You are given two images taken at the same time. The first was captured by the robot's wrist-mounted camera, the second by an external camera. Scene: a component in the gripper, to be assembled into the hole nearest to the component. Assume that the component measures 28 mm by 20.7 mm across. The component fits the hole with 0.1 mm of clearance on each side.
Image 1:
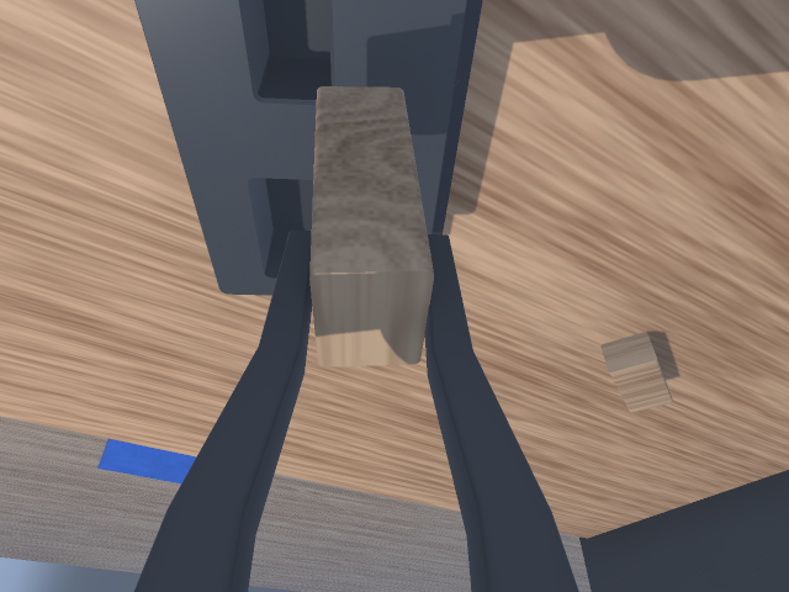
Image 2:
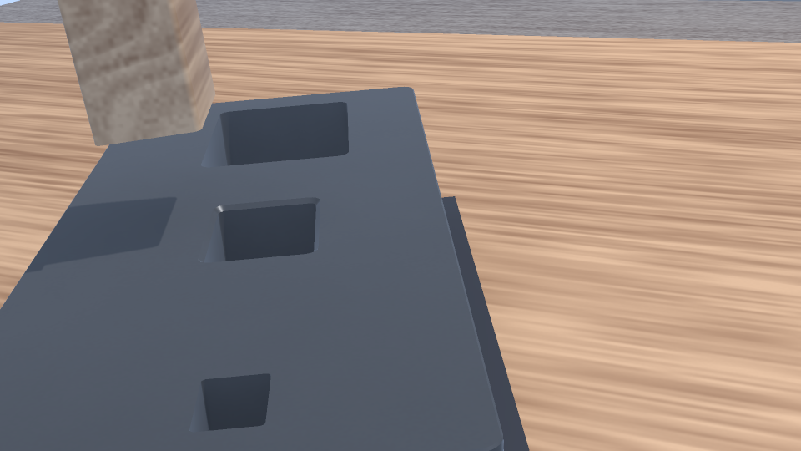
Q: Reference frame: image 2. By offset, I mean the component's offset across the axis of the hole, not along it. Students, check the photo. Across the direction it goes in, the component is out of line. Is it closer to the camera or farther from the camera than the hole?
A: Farther
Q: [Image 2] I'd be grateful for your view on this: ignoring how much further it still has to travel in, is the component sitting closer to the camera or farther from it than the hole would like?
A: farther
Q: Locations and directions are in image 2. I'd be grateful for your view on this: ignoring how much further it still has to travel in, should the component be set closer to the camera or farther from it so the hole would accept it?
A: closer
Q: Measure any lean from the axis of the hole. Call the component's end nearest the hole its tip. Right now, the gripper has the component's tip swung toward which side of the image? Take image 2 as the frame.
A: Right
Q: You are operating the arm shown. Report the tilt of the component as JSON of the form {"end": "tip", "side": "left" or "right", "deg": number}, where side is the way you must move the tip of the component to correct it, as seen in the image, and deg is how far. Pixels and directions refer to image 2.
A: {"end": "tip", "side": "left", "deg": 4}
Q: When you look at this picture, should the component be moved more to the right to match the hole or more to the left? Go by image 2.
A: right
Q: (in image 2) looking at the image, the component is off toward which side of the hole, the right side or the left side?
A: the left side
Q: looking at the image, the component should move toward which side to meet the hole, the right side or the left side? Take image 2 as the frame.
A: the right side
